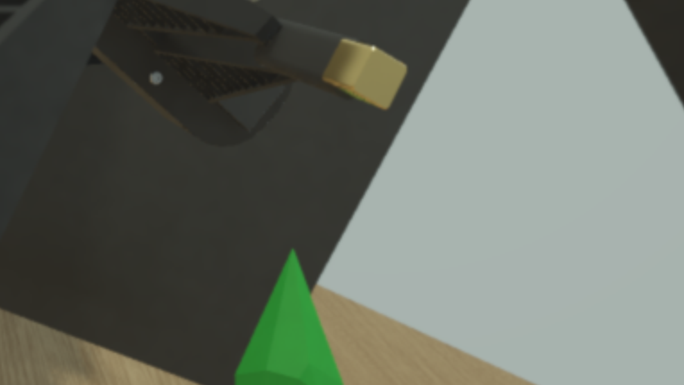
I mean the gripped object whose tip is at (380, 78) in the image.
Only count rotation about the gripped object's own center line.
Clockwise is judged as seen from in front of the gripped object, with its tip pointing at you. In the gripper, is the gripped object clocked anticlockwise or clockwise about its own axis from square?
anticlockwise

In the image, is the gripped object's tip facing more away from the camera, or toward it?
toward

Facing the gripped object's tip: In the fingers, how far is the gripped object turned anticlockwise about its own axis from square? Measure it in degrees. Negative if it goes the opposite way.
14

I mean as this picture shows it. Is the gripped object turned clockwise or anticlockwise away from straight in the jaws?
anticlockwise

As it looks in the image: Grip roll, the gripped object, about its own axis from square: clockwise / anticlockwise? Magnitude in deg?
anticlockwise, 14°
